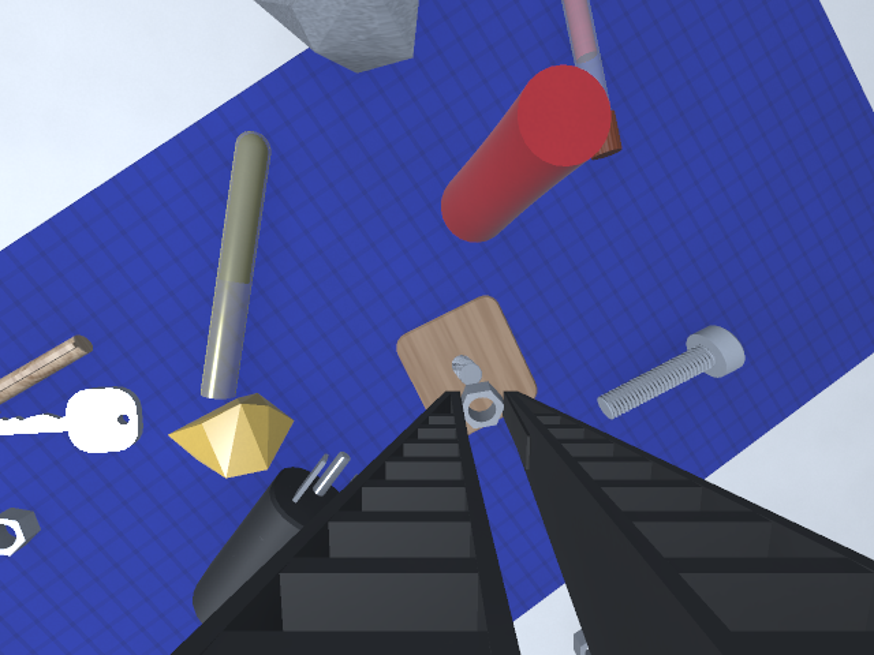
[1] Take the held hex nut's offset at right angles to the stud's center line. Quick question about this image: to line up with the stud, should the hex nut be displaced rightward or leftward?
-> It should be displaced leftward.

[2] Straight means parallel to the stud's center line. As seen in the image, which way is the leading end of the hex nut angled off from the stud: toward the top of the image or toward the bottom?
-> top

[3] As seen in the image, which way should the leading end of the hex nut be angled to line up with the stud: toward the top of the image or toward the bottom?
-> bottom

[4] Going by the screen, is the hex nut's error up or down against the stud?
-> The error is down on the screen.

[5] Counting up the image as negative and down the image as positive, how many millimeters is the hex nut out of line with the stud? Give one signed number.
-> +8.0 mm
